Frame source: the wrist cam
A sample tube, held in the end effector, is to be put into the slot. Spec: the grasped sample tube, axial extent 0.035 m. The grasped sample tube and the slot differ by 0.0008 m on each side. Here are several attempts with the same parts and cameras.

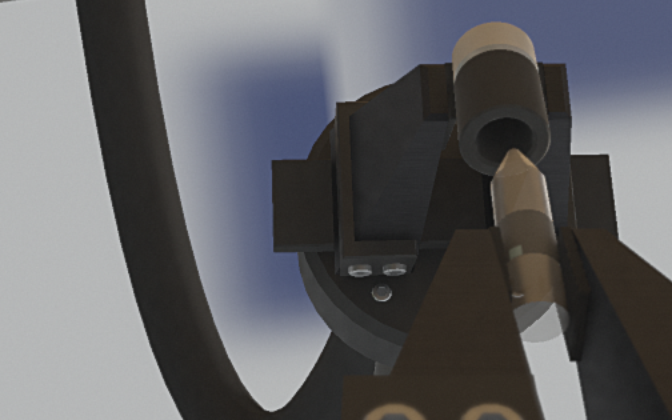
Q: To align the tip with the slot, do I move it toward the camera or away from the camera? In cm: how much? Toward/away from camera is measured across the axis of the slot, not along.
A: 0.64 cm away
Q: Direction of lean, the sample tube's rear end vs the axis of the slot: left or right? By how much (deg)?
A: 0 deg
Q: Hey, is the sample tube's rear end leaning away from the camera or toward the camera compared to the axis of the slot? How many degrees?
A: 0 deg
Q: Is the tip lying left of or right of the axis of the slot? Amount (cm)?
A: 0.12 cm right
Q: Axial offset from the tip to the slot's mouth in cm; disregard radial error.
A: 1.09 cm

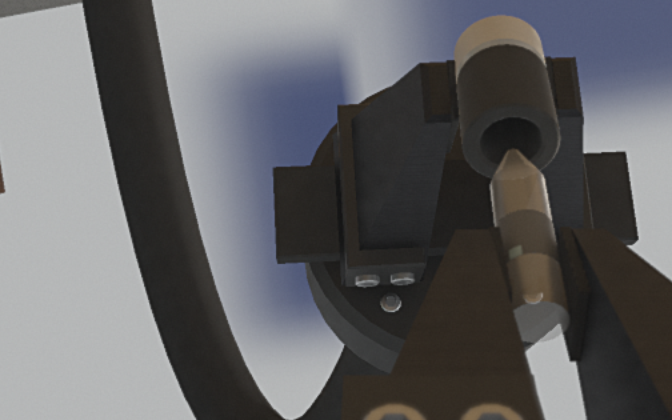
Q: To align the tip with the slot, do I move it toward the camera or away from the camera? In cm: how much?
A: 0.00 cm
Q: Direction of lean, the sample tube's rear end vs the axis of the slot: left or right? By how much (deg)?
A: 0 deg
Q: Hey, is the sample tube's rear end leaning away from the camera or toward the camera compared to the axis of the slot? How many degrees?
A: 0 deg
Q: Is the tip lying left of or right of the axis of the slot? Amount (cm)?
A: 0.00 cm
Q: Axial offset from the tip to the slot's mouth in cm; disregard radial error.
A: 0.24 cm

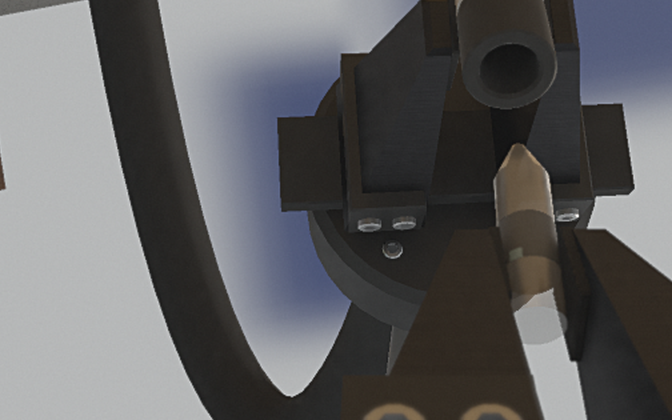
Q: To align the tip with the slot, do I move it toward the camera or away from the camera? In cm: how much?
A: 0.40 cm toward
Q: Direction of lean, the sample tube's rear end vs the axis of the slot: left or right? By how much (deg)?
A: 2 deg left
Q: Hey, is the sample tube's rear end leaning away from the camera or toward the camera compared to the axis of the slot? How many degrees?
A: 3 deg away
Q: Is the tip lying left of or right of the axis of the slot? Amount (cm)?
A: 0.06 cm left
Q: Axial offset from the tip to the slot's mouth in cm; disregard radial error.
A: 1.51 cm
